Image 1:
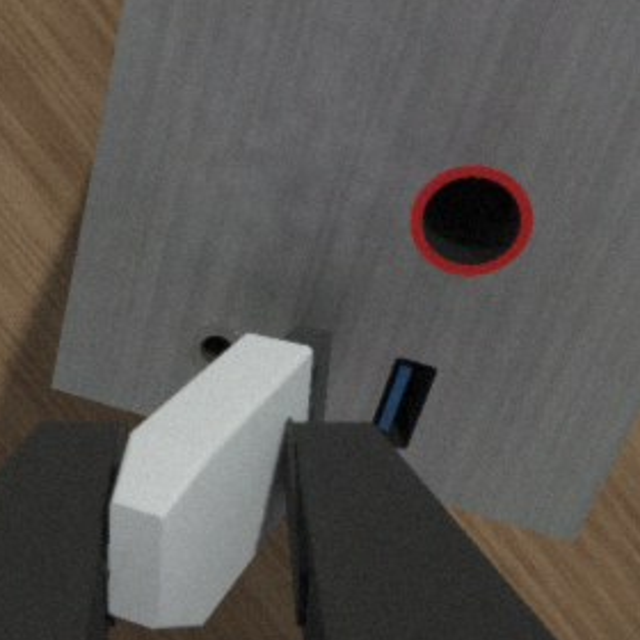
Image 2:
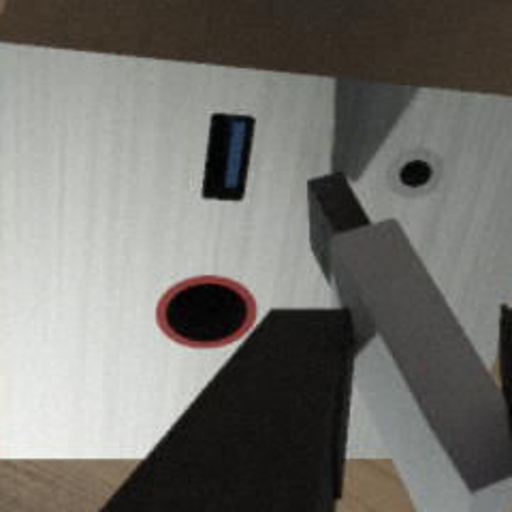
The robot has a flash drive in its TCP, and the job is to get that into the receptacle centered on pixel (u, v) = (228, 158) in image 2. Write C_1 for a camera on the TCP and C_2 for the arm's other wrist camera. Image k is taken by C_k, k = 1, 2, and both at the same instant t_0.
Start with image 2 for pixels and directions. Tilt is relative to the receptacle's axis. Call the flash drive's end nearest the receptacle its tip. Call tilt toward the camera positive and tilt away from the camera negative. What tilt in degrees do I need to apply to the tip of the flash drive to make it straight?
-7°
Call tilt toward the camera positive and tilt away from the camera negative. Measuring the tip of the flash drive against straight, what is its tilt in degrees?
+7°
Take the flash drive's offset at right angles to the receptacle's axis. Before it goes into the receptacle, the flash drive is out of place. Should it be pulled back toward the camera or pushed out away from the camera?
Pulled back
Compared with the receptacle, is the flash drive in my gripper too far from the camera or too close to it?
It's too far from the camera.
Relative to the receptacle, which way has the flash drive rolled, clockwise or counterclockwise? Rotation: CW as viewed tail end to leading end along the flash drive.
counterclockwise
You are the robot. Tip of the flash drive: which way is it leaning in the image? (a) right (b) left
b
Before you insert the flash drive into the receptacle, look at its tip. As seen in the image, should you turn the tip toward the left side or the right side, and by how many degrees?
The right side, 15 degrees
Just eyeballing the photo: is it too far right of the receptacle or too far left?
It's too far right.
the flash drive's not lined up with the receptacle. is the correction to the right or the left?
to the left
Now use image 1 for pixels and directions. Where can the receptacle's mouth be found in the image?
(401, 404)
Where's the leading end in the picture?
(310, 374)
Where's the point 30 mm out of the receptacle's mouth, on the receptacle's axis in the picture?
(396, 568)
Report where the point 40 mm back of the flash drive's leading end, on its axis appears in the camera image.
(156, 542)
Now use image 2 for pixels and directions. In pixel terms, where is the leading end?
(325, 209)
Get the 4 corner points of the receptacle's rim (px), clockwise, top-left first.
(211, 112), (256, 116), (243, 201), (200, 198)
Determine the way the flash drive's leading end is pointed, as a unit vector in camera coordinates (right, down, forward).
[-0.42, -0.63, 0.66]
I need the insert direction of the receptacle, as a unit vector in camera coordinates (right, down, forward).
[-0.18, -0.58, 0.80]
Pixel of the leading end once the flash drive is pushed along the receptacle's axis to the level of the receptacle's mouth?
(321, 187)
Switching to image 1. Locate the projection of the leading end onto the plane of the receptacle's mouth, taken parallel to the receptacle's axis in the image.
(314, 354)
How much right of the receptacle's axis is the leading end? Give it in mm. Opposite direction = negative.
-11.2
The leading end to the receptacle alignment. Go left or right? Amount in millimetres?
right, 11.2 mm
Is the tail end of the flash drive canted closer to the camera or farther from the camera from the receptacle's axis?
closer
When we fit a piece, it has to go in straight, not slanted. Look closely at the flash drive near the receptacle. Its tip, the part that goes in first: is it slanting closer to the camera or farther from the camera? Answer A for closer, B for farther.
B
